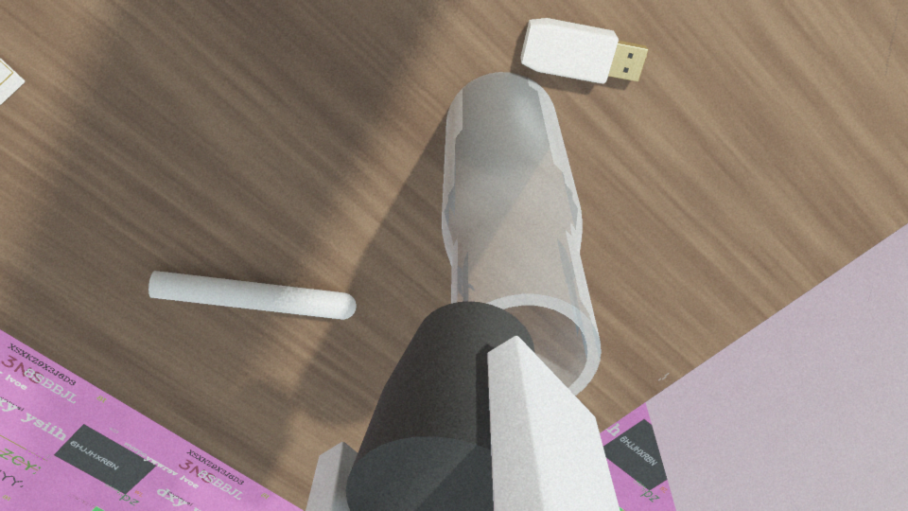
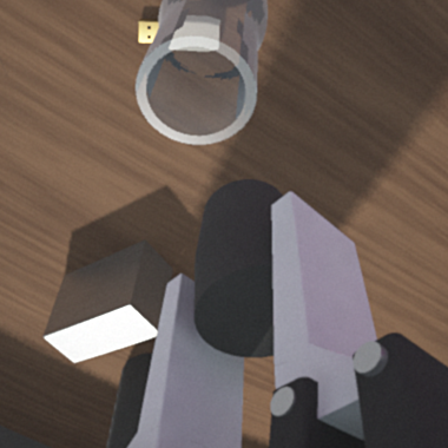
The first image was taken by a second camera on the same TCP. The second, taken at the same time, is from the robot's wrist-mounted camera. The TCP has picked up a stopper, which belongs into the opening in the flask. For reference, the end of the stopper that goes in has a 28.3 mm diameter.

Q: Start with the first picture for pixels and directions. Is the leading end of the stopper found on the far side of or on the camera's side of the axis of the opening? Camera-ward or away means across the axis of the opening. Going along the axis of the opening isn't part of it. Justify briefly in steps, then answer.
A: The first picture: leading end at [474, 349], opening at [525, 355]
The second picture: leading end at [245, 214], opening at [195, 93]
Let g be the gap along the axis, d the offset away from the first picture's camera, and s the offset to the right in the first picture
s ≈ -10.4 mm
In the first picture it looks -2.0 mm out along the axis: 0.63 g + 0.77 d + 0.03 s = -2.0
In the second picture it looks 28.4 mm out along the axis: 0.47 g - 0.79 d + 0.38 s = 28.4
Solving: g = 27.4 mm, d = -24.6 mm
=> Camera's side
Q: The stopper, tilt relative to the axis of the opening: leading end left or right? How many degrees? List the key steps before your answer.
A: Leading end at [474, 349]
30 mm back along its center line: [450, 473]
If it were straight, that would be at [476, 471]
The difference has a component of 26.3 px left
At about 6.43 px/mm, that's 26.3 / 6.43 = 4.1 mm
Its back end leans asin(4.1 / 30) = 8° that way, so its leading end points right
=> Right, 8 degrees
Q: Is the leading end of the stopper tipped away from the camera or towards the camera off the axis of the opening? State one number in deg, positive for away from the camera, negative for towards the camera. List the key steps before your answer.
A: Leading end at [474, 349]
30 mm back along its center line: [450, 473]
If it were straight, that would be at [476, 471]
The difference has a component of 2.2 px away from the camera
At about 4.53 px/mm, that's 2.2 / 4.53 = 0.5 mm
Its back end leans asin(0.5 / 30) = 1° that way, so its leading end points towards the camera
=> -1
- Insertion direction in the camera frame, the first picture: [0.01, -0.53, 0.84]
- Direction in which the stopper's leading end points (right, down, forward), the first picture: [0.14, -0.55, 0.82]
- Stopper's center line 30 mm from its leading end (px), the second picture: [259, 294]
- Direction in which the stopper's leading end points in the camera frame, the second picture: [-0.12, -0.49, 0.86]
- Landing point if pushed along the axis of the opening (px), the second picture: [248, 157]
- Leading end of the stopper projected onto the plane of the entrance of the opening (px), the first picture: [473, 270]
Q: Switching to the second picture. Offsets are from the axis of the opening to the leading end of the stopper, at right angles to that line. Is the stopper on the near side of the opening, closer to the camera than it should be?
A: No
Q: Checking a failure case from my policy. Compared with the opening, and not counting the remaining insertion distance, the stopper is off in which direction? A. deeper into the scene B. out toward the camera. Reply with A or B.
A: A
